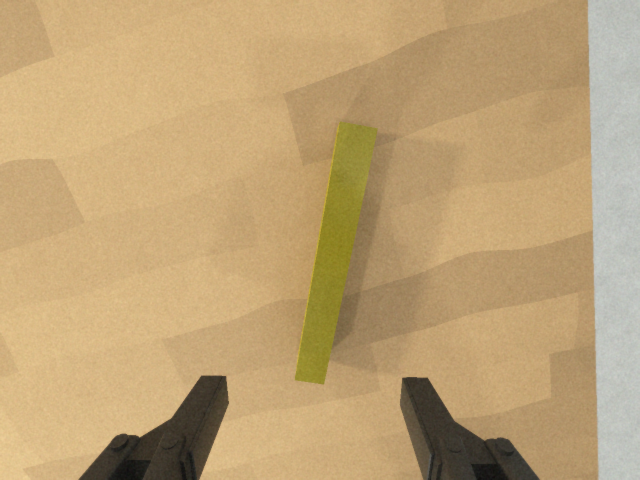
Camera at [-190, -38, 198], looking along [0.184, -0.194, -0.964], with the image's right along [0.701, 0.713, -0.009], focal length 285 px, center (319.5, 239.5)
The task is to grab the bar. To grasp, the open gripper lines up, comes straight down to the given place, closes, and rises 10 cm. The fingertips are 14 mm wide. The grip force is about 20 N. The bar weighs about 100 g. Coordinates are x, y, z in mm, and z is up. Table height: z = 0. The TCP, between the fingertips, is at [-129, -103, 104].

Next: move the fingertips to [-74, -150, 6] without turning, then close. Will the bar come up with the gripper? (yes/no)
no

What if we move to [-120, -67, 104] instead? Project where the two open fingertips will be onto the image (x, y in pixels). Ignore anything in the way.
[306, 351] and [487, 352]

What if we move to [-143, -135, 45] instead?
[207, 332] and [320, 333]

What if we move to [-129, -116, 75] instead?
[228, 361] and [365, 362]

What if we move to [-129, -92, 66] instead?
[264, 321] and [397, 322]
